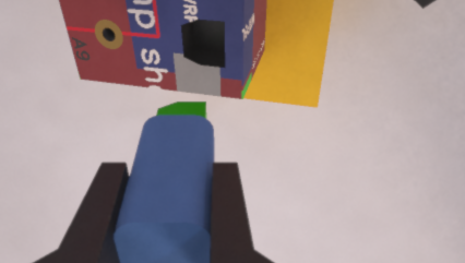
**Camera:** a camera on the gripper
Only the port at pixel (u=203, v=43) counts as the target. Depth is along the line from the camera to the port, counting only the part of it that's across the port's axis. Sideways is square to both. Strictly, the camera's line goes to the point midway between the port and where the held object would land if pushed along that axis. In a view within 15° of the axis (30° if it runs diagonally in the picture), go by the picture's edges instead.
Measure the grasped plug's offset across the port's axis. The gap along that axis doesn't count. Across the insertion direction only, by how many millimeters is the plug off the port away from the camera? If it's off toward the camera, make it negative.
+11 mm

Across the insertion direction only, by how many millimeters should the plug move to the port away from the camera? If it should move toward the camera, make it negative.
-11 mm

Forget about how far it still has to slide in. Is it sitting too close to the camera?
No

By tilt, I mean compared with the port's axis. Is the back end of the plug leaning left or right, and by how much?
Right, 13°

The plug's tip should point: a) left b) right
b

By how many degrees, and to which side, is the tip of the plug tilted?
13° to the left

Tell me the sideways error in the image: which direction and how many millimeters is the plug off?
Right, 7 mm

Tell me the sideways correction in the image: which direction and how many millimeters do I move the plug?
Left, 7 mm
